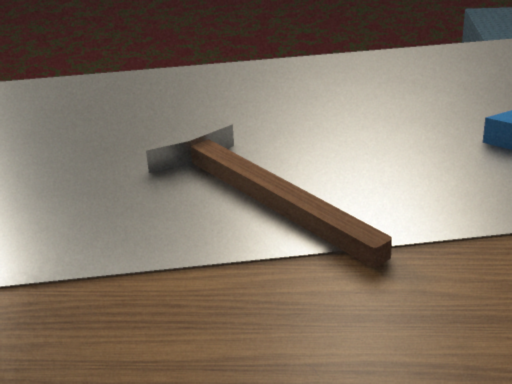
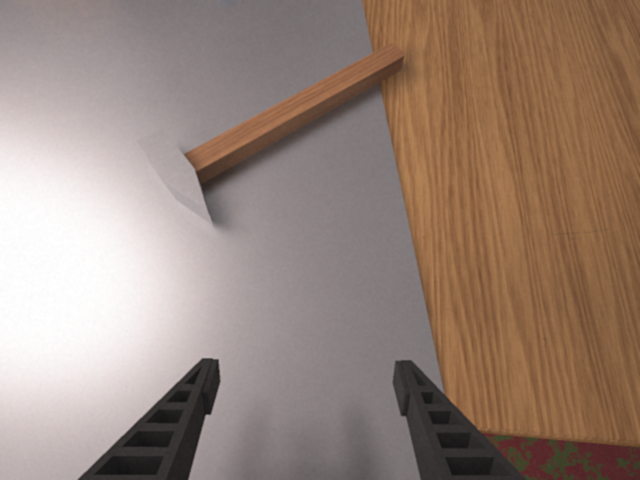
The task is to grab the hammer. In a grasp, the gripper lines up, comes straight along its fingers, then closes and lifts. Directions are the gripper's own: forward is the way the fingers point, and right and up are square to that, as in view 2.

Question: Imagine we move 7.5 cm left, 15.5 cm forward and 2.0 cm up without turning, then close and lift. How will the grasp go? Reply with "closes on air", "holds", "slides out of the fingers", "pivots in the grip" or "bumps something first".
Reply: holds
